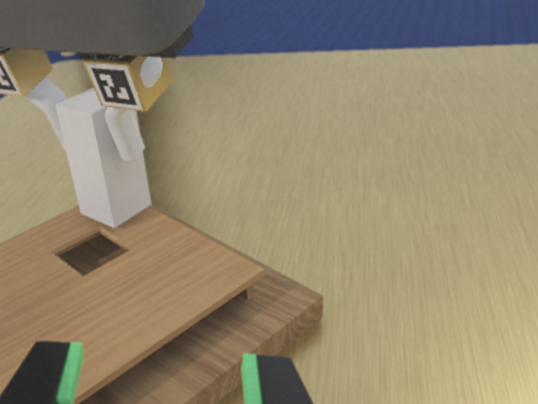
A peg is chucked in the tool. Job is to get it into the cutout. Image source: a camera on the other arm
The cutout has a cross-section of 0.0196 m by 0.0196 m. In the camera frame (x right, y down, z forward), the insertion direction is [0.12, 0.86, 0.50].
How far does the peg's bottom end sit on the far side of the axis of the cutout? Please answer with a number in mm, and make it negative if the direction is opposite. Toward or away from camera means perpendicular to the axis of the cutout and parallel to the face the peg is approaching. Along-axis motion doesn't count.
+20.6

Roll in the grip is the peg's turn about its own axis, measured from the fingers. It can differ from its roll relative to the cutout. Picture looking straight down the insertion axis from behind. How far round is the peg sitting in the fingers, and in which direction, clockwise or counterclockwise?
9.9° clockwise

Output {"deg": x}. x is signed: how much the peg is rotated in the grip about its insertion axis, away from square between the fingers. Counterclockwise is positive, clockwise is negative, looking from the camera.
{"deg": -9.9}

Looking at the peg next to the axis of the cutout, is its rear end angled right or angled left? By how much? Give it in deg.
0.3° left

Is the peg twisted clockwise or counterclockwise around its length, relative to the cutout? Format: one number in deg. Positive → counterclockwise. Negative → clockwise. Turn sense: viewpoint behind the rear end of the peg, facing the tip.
+7.6

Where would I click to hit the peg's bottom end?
(116, 208)

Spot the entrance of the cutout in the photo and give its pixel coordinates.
(91, 249)

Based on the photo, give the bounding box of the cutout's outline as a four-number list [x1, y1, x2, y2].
[54, 228, 130, 274]

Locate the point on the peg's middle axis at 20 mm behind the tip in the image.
(106, 162)

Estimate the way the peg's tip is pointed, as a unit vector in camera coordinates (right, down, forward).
[0.13, 0.86, 0.50]

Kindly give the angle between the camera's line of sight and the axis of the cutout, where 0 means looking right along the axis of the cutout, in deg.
56.6

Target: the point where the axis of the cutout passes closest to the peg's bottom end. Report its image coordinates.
(90, 244)

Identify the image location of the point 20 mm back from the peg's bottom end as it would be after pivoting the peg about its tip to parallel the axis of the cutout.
(106, 162)

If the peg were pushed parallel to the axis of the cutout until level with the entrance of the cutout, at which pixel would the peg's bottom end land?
(117, 214)
